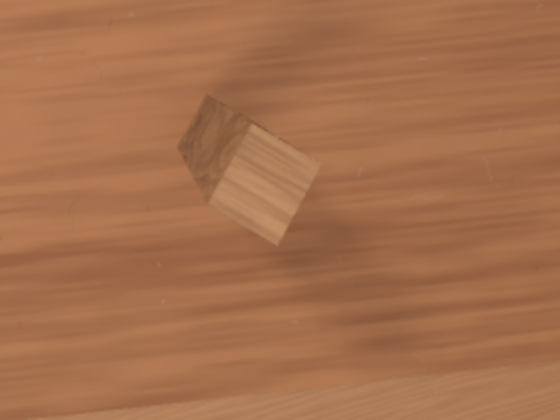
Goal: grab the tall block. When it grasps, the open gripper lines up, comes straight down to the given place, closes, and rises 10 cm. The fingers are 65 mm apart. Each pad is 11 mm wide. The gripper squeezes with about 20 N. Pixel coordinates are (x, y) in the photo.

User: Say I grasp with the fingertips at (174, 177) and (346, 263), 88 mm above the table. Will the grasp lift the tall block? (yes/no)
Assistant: yes
